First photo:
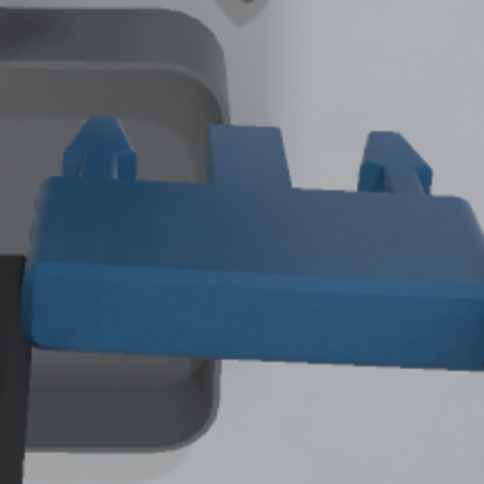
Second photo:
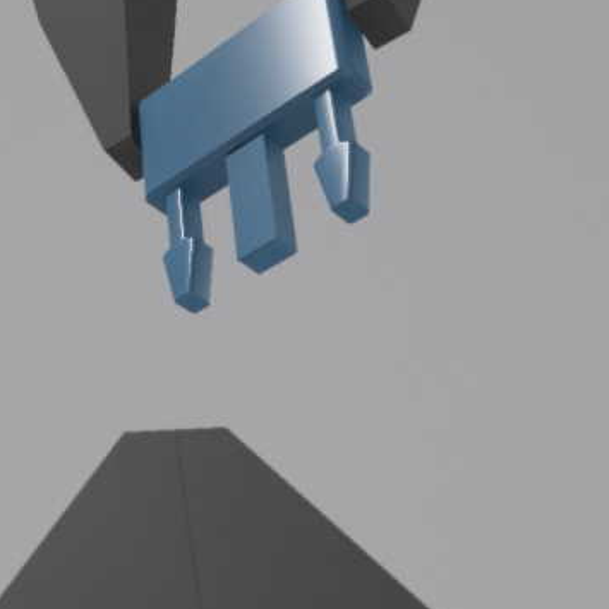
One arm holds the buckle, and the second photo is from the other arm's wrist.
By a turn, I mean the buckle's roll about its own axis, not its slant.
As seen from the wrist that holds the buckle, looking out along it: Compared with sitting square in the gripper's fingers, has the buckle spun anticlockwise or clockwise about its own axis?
Clockwise
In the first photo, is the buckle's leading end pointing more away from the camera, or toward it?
Away
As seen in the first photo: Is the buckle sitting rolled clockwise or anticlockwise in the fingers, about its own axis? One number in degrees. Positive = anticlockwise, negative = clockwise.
-6
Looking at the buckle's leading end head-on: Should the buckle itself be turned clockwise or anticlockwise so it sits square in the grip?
Clockwise
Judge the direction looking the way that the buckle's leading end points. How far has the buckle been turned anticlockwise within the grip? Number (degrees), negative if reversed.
-6
